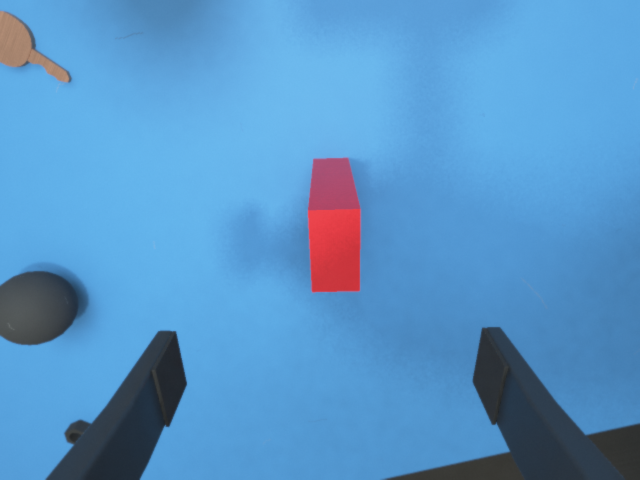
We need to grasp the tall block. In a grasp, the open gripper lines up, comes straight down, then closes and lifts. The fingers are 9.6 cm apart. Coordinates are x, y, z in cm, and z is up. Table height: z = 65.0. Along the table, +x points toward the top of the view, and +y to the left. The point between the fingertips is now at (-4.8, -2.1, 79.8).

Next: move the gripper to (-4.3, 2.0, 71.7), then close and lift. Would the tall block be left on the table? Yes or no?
Yes
